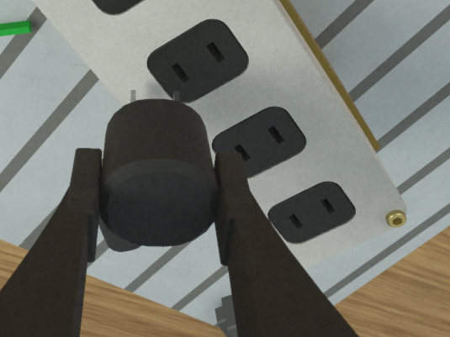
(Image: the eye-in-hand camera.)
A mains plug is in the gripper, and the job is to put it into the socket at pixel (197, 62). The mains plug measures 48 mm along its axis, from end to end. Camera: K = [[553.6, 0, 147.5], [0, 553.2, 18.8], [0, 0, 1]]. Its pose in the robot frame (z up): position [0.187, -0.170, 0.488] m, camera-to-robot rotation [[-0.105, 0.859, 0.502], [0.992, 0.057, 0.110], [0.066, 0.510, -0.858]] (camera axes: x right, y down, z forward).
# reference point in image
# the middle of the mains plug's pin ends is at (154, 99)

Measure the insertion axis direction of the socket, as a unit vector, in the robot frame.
[0.08, 0.07, -0.99]
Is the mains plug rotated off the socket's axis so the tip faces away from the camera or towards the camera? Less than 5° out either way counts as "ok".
ok
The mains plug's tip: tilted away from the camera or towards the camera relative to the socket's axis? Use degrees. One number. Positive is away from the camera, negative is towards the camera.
3
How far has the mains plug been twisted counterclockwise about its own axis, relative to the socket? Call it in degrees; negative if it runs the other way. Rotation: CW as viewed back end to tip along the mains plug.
-37
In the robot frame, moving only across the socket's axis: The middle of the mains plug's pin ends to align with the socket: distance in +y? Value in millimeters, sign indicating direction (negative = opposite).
12.4
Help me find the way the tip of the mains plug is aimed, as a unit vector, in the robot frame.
[0.14, 0.07, -0.99]
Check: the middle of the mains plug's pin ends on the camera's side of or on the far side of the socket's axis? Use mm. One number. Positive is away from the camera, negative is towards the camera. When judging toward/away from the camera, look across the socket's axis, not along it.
7.0
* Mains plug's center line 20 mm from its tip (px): (155, 137)
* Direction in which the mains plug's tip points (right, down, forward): [-0.01, -0.38, 0.92]
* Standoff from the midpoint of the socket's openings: 7.0 mm
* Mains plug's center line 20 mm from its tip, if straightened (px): (155, 141)
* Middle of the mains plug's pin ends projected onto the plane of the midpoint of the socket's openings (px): (153, 86)
